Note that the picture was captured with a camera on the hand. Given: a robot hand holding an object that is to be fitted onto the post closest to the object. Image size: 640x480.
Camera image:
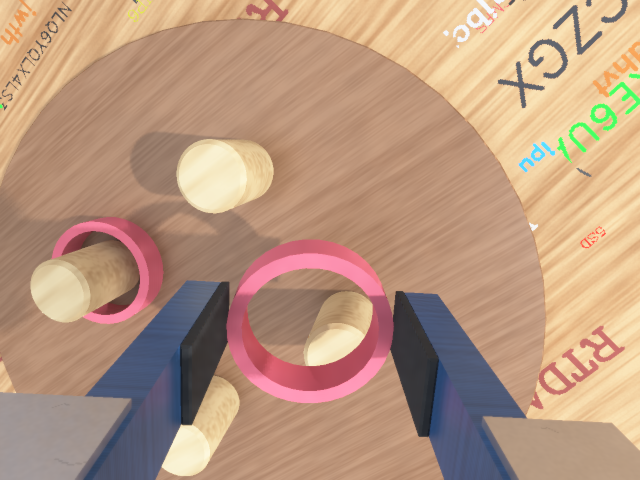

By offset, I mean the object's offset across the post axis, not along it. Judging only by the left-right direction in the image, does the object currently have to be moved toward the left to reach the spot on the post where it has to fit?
No
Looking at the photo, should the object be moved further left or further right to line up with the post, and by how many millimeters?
Further right, 12.8 mm
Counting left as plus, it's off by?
12.8 mm
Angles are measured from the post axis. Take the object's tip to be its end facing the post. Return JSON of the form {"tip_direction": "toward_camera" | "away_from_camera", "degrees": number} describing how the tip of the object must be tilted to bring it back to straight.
{"tip_direction": "away_from_camera", "degrees": 2}
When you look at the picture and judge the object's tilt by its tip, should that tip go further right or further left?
The tip should go further right.
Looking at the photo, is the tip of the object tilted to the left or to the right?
To the left.
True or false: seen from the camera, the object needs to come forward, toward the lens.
False
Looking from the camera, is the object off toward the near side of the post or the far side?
Near side
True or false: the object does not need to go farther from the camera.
False
